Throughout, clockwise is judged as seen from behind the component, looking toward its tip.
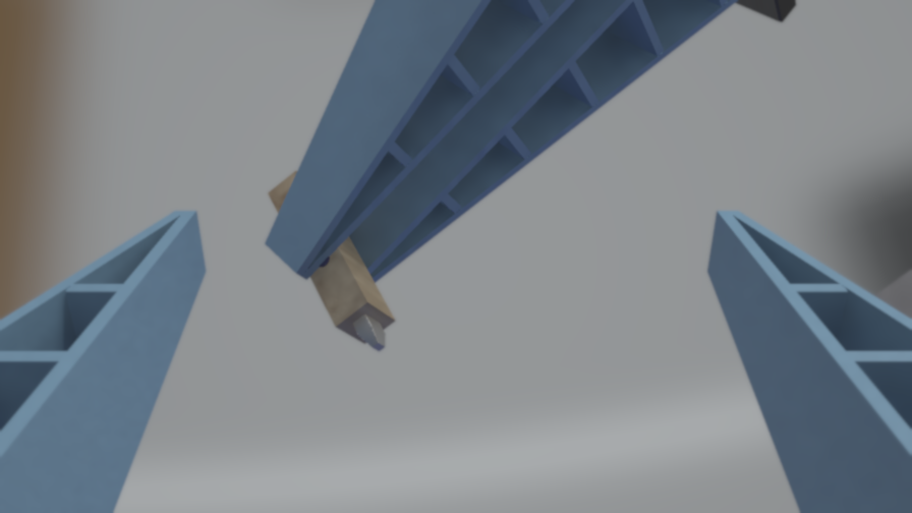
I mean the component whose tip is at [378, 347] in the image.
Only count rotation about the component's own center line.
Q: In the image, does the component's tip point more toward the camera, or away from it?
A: Toward
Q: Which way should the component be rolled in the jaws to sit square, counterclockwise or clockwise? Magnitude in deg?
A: Clockwise, 1°
